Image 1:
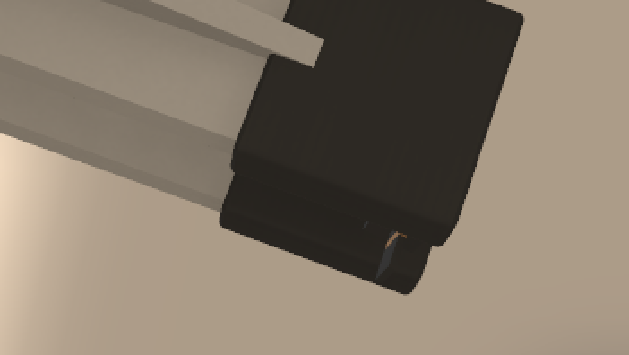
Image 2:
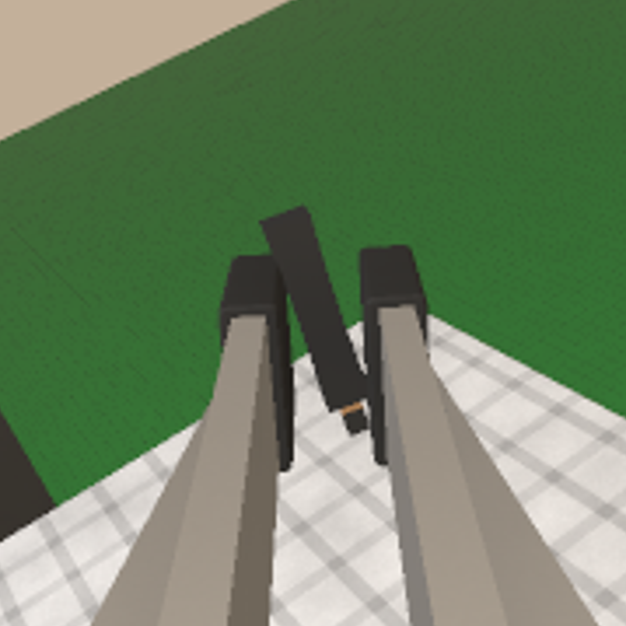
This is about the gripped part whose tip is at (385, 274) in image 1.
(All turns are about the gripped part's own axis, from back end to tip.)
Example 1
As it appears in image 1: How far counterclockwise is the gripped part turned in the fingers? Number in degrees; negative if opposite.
-10.4

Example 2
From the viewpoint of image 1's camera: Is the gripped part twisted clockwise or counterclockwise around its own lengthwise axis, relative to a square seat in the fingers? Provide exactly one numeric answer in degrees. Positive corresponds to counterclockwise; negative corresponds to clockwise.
-10.4
